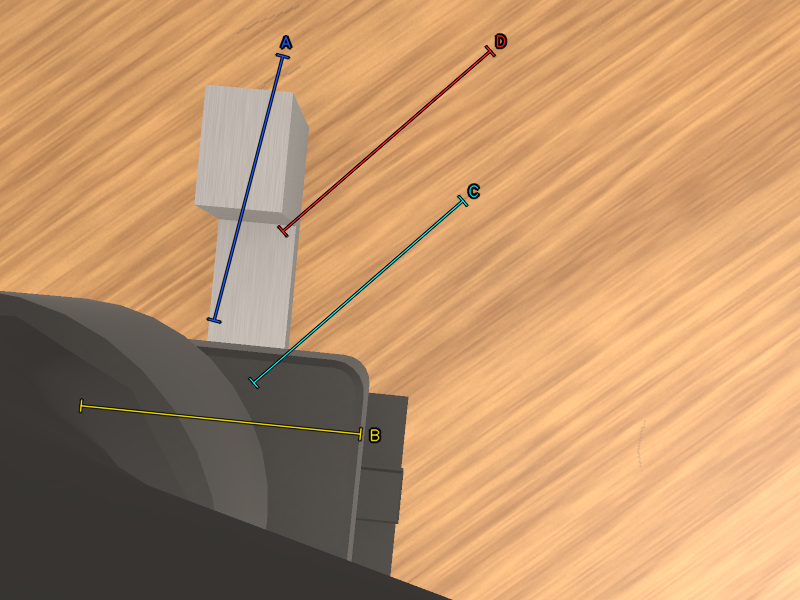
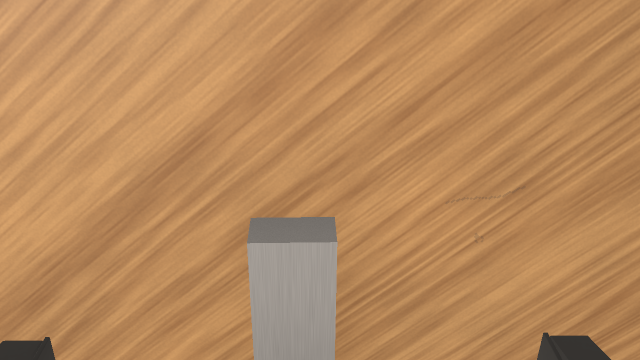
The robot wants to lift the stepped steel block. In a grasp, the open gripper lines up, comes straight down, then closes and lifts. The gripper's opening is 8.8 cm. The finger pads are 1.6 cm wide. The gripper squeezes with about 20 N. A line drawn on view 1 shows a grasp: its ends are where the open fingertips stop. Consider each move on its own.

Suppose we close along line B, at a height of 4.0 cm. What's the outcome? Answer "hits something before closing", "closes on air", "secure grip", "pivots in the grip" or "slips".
closes on air

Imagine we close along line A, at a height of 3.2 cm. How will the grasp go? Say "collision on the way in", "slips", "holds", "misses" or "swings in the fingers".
holds
